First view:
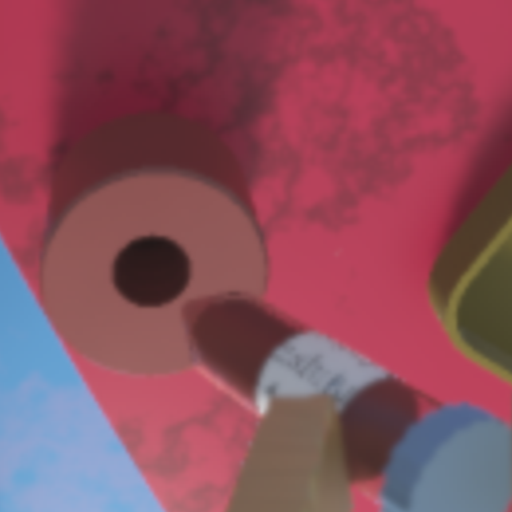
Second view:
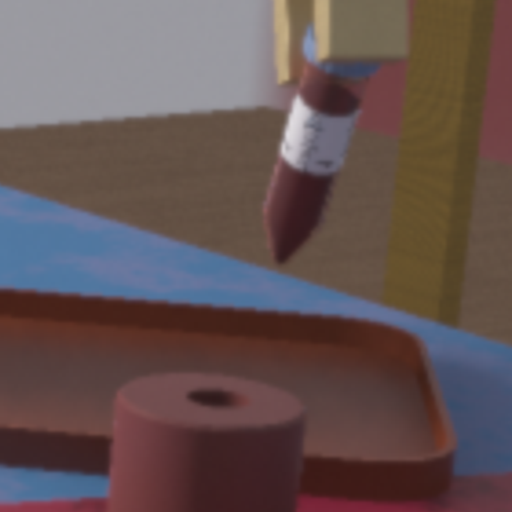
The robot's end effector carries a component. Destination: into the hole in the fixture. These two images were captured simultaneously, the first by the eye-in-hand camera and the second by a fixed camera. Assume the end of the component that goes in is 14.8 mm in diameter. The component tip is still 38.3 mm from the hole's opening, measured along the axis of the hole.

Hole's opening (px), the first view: [151, 272]
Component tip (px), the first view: [190, 310]
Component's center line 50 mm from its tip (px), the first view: [377, 432]
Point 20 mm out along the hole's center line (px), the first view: [155, 319]
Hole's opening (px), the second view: [218, 398]
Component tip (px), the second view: [279, 261]
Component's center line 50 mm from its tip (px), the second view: [329, 97]
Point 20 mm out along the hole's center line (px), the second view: [225, 323]
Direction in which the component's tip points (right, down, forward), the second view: [-0.10, 0.77, 0.63]
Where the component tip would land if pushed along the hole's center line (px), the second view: [265, 408]
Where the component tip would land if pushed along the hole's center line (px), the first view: [177, 219]
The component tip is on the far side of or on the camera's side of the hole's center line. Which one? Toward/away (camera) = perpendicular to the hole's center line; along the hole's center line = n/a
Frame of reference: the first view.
Camera's side
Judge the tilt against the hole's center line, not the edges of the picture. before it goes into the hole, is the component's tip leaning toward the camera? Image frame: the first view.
no
